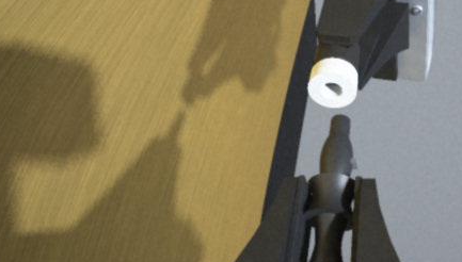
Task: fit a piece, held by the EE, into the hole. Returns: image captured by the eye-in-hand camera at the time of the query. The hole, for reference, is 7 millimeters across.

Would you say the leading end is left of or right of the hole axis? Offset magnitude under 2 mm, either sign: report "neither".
Right
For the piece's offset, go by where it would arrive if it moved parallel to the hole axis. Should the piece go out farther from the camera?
Yes
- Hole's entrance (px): [332, 90]
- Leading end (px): [340, 120]
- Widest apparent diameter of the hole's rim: 21 px
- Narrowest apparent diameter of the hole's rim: 15 px
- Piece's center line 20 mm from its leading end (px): [335, 174]
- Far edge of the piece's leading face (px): [339, 126]
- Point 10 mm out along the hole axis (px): [328, 112]
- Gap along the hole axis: 14 mm
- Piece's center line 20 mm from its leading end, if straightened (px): [335, 174]
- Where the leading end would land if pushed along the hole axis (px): [344, 90]
